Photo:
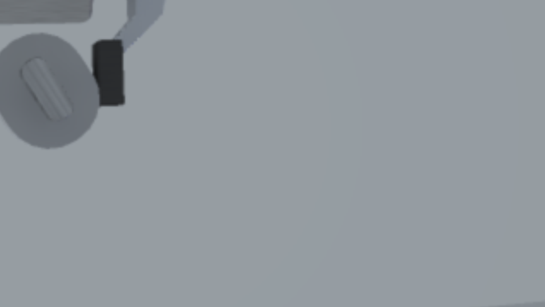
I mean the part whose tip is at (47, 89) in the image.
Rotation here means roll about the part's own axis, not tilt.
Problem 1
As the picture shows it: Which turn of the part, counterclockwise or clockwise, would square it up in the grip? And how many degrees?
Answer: 31° clockwise
